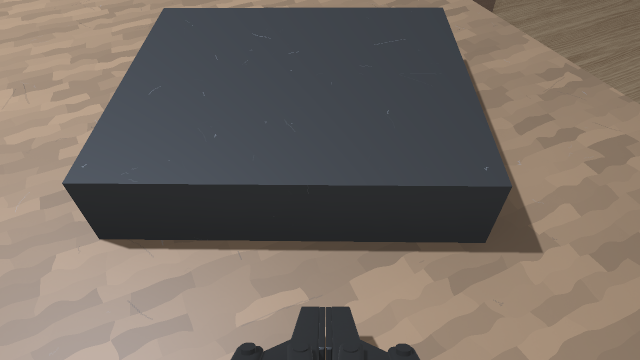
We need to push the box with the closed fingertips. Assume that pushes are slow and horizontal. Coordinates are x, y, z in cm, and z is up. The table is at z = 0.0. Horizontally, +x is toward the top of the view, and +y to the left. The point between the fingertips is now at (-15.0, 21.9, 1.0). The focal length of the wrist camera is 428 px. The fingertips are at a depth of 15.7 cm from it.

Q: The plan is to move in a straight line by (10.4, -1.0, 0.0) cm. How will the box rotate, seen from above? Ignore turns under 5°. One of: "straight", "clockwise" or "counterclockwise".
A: counterclockwise
